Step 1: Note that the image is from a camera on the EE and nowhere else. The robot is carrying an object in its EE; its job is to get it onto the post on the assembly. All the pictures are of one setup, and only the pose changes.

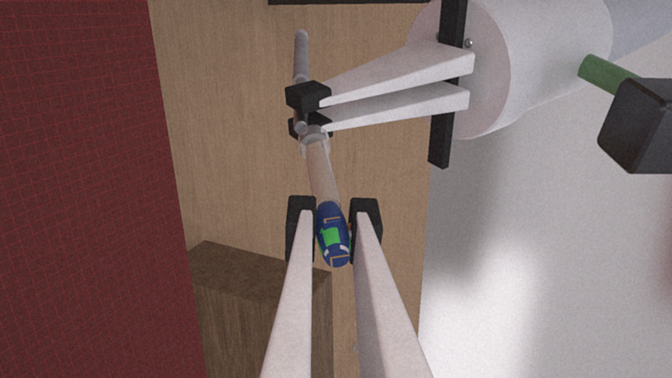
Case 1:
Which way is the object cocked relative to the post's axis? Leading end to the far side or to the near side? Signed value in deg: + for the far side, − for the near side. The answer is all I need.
-1

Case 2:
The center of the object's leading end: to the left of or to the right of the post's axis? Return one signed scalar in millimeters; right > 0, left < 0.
5.3

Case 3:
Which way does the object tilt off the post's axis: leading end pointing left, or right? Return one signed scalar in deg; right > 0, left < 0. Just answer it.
-4
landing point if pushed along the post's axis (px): (313, 137)

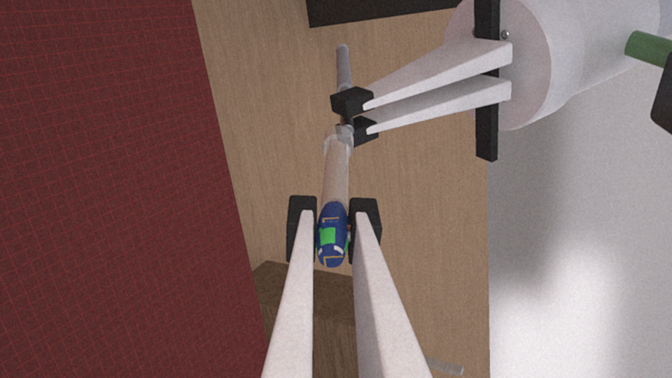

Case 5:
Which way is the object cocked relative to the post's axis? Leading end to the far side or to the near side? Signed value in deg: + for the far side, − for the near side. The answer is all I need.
-3

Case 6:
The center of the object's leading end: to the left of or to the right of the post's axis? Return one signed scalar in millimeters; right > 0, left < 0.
-4.0

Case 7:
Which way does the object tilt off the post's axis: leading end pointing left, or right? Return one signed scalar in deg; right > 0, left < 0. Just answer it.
2
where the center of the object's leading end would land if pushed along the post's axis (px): (338, 130)

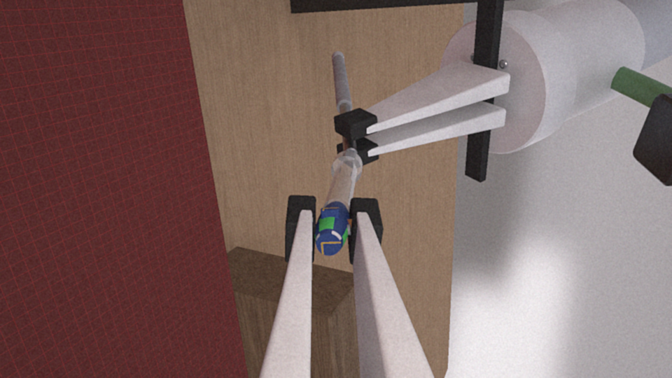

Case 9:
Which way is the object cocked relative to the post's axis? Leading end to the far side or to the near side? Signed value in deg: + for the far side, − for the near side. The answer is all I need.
13

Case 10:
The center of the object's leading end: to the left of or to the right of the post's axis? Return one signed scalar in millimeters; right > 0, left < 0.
-1.9

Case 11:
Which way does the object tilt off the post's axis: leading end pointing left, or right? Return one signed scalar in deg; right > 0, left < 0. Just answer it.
6
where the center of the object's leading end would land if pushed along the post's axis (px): (346, 154)
